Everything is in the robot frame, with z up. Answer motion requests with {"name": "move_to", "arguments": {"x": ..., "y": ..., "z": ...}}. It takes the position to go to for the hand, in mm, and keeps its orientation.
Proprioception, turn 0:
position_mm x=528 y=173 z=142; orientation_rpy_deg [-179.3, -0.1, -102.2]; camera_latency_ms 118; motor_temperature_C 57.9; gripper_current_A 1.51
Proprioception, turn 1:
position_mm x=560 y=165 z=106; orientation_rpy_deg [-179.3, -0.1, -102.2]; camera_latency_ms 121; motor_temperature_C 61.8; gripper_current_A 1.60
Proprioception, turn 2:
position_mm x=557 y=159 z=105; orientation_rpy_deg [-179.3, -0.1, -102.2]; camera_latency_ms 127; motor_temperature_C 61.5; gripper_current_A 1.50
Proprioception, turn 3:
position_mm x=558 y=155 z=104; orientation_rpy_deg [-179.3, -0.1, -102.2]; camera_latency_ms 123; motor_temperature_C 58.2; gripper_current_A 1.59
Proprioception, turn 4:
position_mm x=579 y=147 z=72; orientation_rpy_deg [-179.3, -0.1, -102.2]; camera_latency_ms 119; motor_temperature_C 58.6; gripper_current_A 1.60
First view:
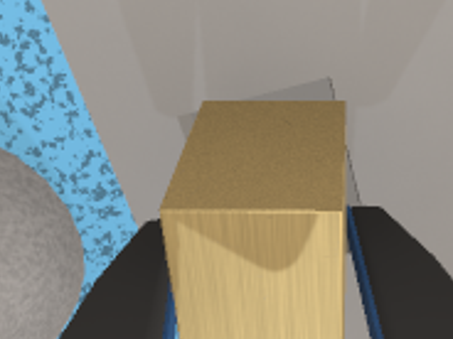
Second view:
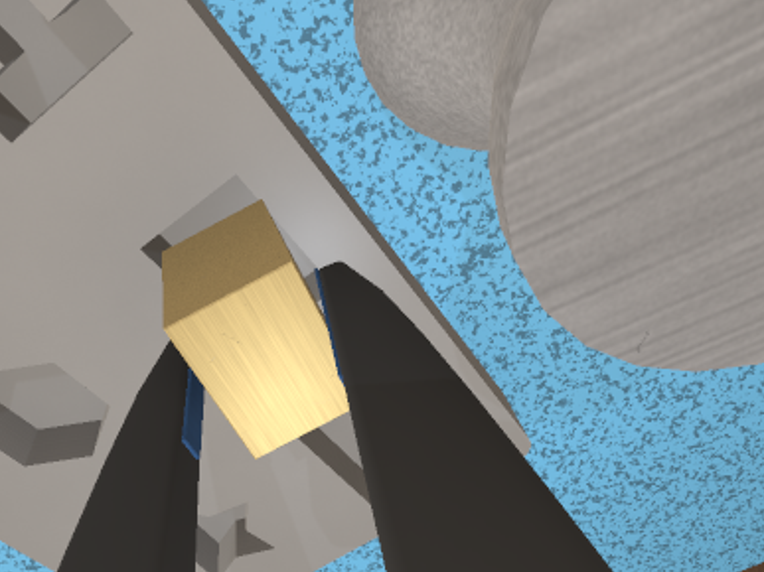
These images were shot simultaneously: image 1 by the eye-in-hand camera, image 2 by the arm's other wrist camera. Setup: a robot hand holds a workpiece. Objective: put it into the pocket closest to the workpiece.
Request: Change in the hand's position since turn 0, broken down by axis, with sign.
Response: x=51 y=-26 z=-70
